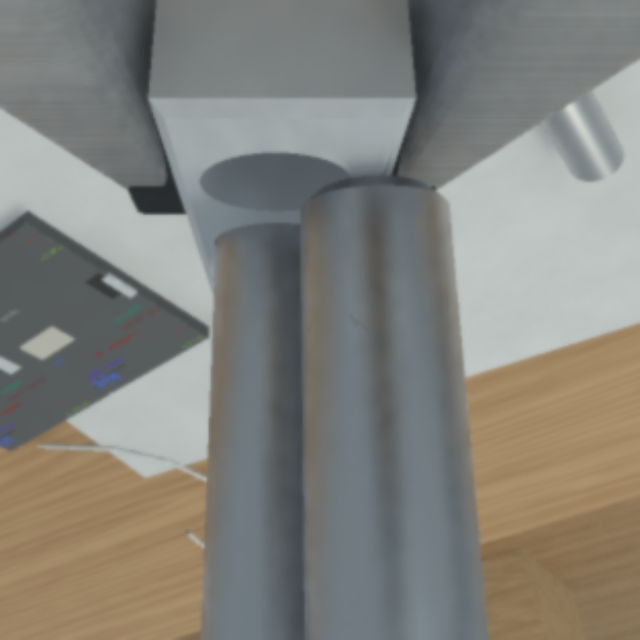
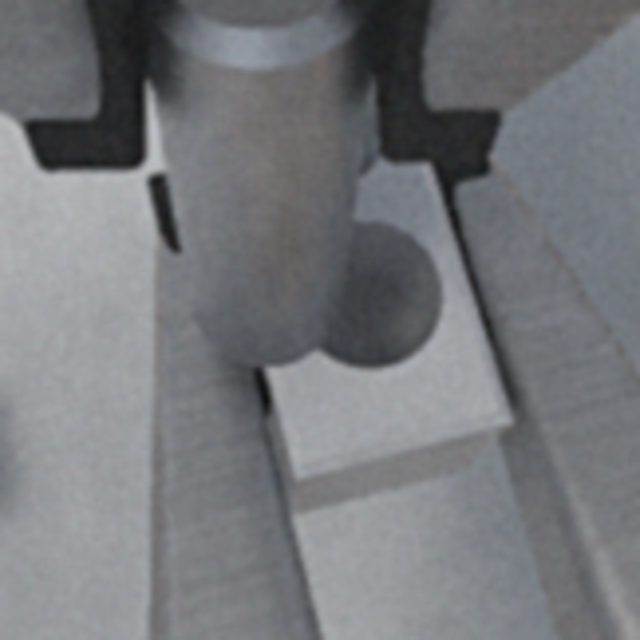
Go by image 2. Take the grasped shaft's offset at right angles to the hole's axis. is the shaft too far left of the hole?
yes
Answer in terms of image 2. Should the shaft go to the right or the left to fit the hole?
It should go to the right.
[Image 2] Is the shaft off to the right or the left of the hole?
It's off to the left.
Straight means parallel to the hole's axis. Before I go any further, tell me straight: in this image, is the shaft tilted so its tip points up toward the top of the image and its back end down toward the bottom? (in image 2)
No
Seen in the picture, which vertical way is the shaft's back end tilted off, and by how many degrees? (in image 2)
Up, 3°
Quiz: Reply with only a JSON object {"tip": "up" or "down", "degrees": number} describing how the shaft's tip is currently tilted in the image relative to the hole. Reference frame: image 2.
{"tip": "down", "degrees": 3}
